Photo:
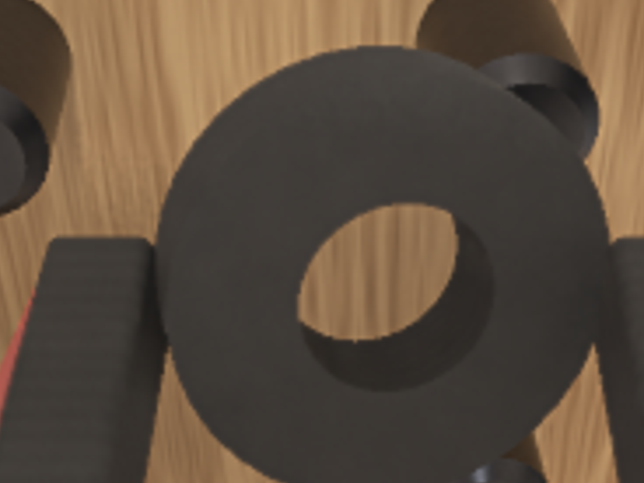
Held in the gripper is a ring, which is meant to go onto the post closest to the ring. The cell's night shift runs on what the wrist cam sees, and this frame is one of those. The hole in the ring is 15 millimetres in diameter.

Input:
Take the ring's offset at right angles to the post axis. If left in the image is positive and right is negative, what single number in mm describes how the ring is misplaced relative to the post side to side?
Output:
+14.7 mm
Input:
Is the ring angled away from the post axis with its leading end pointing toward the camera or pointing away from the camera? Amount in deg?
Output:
Away, 11 degrees
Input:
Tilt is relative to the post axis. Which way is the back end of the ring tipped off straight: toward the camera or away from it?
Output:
The back end is tipped toward the camera.
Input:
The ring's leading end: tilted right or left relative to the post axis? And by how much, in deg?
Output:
Left, 13 degrees
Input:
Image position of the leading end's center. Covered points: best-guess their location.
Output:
(367, 255)
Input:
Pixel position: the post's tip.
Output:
(522, 139)
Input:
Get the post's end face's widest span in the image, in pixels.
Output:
127 px
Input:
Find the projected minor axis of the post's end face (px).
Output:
105 px
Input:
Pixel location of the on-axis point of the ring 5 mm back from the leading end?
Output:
(383, 279)
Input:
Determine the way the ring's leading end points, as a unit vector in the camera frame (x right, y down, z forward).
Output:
[-0.26, -0.39, 0.88]
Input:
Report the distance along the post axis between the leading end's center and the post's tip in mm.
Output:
11.1 mm
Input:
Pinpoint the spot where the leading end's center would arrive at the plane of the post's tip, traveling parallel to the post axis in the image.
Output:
(357, 180)
